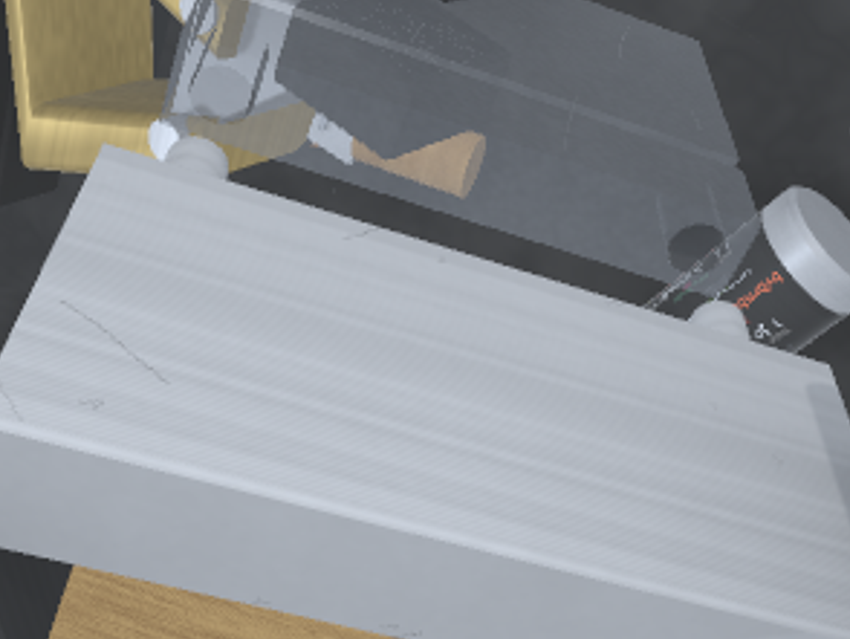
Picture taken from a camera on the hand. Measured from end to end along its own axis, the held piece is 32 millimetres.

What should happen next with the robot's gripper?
It's lined up and straight, so slide it straight in.

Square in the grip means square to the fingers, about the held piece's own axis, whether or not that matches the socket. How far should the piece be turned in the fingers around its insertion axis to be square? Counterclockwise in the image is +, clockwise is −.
21°

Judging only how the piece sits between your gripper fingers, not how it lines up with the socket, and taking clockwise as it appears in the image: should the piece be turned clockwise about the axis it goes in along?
No

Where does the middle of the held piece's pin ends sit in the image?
(470, 243)

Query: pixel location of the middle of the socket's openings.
(470, 176)

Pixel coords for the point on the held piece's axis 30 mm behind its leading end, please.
(469, 575)

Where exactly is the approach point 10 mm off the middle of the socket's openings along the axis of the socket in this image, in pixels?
(469, 250)

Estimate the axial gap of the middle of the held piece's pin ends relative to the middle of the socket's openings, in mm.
9 mm

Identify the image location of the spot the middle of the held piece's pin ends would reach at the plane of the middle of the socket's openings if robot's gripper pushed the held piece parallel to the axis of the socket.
(470, 177)

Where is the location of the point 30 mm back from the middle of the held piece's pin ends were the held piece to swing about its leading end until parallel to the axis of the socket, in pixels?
(467, 574)

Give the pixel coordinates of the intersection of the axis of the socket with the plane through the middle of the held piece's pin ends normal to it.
(469, 242)

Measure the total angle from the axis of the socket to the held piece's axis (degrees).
0°

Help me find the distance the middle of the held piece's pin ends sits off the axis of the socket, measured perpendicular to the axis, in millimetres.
0 mm
